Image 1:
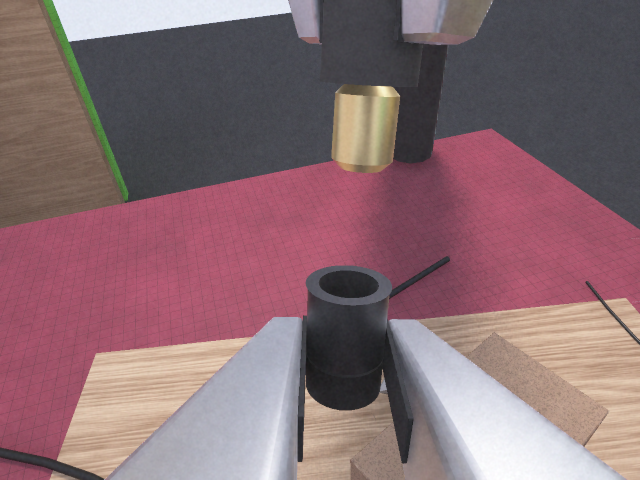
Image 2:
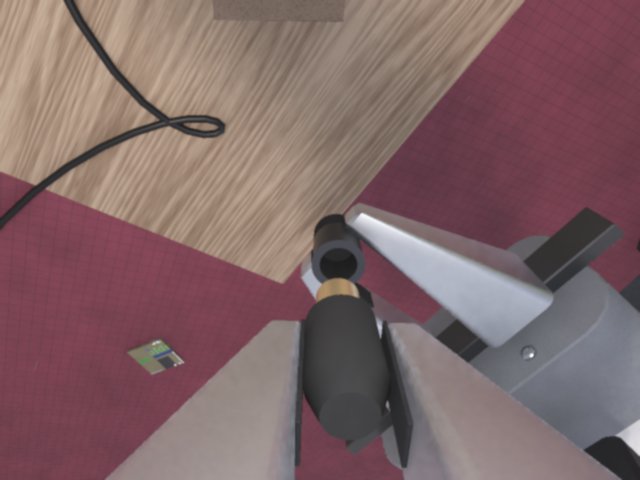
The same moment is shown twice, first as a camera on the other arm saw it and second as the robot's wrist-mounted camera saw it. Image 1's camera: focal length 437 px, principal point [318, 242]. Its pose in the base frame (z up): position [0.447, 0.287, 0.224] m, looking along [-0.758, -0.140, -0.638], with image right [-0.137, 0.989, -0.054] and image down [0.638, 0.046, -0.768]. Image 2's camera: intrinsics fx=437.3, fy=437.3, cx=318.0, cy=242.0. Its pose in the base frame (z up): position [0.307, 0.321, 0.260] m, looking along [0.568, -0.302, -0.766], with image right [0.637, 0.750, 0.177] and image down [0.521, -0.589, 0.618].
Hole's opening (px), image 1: [348, 283]
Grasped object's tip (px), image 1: [361, 167]
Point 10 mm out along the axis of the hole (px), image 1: [351, 234]
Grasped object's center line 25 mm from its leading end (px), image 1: [375, 8]
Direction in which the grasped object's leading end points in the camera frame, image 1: [-0.05, 0.93, 0.38]
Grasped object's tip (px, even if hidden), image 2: [337, 294]
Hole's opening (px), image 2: [338, 264]
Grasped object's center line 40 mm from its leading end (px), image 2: [349, 412]
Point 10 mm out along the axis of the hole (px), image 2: [339, 281]
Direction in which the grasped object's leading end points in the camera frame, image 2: [-0.01, -0.39, 0.92]
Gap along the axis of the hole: 22 mm
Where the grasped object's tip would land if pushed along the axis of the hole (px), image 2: [334, 257]
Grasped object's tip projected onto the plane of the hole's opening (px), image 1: [354, 277]

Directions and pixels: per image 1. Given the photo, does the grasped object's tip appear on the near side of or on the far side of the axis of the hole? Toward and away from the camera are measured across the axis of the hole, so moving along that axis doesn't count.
Far side

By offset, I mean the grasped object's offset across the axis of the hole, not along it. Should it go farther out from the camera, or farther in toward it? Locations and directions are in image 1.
Farther in toward the camera, 3 mm.

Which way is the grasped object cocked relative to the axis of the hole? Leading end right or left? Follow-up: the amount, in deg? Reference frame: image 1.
Left, 1°

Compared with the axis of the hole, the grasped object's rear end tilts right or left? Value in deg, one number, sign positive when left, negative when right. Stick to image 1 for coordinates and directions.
-1

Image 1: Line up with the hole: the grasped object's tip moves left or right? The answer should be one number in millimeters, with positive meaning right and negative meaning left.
-1

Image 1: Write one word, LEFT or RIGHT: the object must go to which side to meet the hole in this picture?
LEFT

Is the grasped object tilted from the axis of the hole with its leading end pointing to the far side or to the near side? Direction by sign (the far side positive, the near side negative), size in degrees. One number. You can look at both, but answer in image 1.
0

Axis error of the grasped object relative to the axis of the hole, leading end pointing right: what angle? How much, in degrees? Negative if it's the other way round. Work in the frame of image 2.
-1

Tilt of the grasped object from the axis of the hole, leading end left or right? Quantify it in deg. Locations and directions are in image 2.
Left, 1°

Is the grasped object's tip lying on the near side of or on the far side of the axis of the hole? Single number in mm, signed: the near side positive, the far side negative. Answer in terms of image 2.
3

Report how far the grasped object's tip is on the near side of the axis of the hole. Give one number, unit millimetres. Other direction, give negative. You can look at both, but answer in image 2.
3
